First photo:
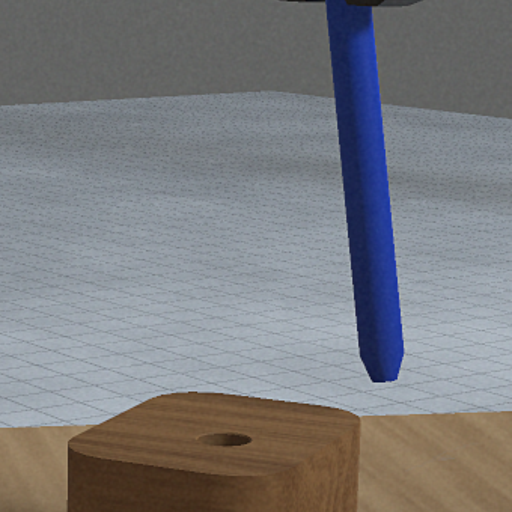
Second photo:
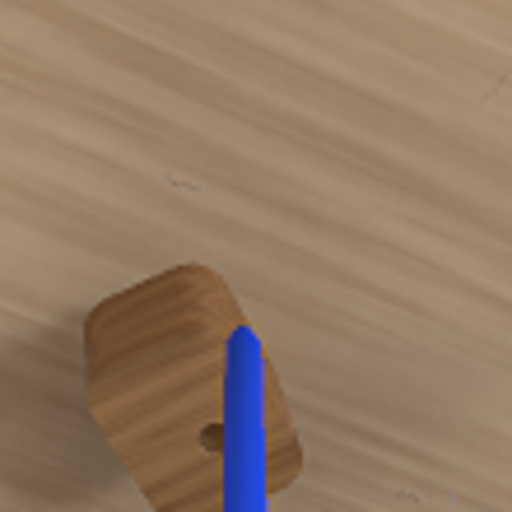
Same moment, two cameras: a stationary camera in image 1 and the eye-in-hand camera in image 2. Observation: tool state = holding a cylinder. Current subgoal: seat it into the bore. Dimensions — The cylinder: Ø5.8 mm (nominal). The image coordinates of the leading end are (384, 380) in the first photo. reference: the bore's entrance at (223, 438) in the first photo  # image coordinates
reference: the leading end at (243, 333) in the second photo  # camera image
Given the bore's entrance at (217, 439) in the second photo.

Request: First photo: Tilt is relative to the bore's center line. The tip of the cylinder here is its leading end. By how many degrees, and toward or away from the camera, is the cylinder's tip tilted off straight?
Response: 5 degrees, toward the camera.

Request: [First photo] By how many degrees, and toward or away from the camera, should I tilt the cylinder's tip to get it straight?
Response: 5 degrees, away from the camera.

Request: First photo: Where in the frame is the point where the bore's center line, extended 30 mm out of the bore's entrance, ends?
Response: (230, 202)

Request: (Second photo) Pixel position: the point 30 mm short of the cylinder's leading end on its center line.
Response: (244, 459)

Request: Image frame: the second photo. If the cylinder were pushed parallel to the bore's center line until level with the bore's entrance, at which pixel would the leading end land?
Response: (238, 317)

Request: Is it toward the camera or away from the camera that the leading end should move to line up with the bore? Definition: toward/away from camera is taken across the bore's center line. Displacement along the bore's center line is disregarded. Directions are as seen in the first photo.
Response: Toward

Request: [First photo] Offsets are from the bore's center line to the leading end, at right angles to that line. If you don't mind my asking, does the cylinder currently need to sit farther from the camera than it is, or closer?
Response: closer

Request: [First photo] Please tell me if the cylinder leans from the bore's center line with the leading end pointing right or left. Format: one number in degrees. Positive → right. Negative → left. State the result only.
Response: 8

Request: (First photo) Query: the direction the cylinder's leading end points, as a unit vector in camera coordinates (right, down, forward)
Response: [0.11, 0.99, 0.09]

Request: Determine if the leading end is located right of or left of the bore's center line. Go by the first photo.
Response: Right

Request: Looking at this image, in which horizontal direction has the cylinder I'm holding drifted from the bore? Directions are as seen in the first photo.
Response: To the right.

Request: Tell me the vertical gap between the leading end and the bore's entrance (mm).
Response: 5 mm

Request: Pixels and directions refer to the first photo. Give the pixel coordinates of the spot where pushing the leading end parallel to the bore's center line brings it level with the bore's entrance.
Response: (382, 416)

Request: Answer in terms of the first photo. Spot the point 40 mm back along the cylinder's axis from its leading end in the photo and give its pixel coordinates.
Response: (355, 75)
